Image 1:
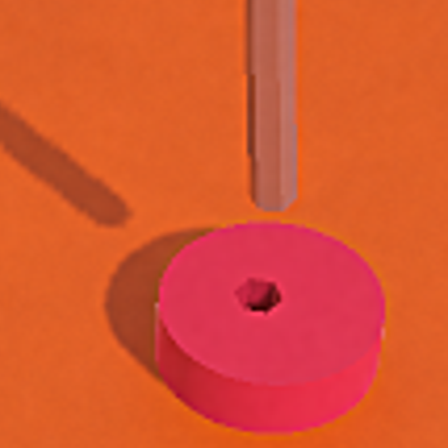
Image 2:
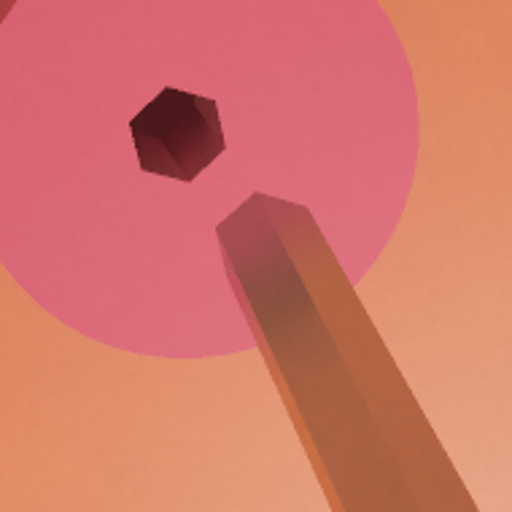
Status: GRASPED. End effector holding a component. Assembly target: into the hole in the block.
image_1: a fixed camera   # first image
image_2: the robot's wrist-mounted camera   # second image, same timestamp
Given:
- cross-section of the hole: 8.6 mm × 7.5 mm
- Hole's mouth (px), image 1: (258, 295)
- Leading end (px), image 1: (273, 198)
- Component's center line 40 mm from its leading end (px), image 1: (269, 16)
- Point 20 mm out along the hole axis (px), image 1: (267, 211)
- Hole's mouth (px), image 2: (178, 135)
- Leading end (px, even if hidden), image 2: (265, 239)
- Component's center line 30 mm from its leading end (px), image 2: (360, 426)
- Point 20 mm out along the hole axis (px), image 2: (246, 233)
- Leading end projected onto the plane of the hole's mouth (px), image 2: (187, 129)
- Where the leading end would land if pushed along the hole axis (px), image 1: (262, 293)
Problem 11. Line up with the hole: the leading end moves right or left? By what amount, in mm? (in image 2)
Left, 0.8 mm
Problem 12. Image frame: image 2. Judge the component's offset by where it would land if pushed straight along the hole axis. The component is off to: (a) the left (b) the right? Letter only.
b
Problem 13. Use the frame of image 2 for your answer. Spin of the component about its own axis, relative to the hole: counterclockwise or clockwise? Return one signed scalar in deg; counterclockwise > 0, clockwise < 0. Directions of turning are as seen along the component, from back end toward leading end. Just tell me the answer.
0.0
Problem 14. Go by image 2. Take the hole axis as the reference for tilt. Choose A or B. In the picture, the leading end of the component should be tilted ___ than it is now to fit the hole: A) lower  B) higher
B
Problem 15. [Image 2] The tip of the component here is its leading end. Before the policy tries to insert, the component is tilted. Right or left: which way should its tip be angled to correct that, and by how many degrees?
Left, 5.2 degrees
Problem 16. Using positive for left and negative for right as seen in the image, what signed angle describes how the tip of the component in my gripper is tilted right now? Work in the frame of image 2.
-5.2°
